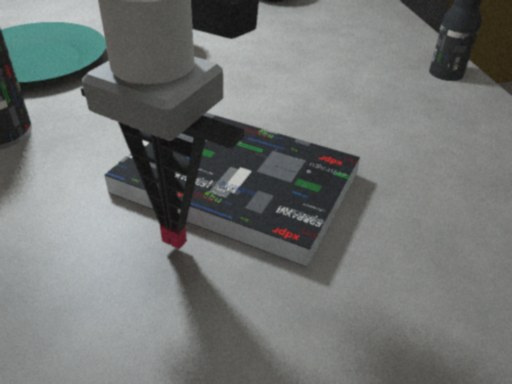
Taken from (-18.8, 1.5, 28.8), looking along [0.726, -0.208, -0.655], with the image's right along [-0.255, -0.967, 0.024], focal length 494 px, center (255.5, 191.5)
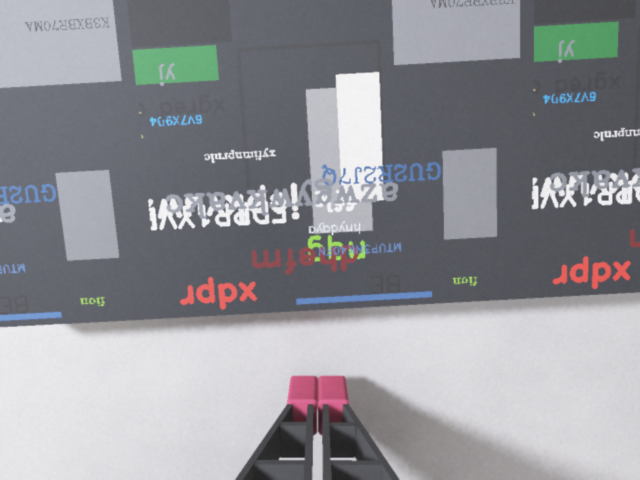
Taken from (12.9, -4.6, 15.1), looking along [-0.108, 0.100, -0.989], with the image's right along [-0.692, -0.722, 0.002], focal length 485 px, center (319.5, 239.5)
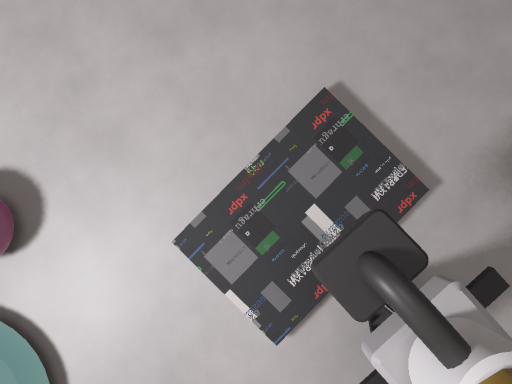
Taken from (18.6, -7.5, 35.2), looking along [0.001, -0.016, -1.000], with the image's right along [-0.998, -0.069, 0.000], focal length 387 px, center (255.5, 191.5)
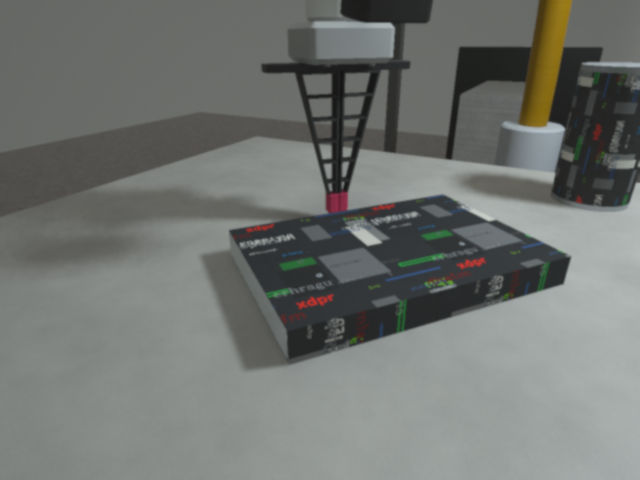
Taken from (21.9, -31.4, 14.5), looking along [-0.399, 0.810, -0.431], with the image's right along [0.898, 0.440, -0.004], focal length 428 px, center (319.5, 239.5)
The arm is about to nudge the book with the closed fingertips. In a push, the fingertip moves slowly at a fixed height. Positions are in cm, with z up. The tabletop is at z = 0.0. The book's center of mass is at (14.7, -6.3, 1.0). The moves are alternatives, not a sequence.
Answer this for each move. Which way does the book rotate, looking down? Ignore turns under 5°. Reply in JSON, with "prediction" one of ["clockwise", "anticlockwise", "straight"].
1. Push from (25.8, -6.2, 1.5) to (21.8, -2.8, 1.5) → {"prediction": "anticlockwise"}
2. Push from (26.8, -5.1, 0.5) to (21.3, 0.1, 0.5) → {"prediction": "anticlockwise"}
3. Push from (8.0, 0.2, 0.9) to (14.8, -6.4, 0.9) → {"prediction": "straight"}
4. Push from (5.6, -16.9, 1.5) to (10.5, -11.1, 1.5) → {"prediction": "straight"}
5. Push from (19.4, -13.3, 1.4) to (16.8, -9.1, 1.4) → {"prediction": "straight"}
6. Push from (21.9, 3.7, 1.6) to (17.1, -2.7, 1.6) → {"prediction": "straight"}
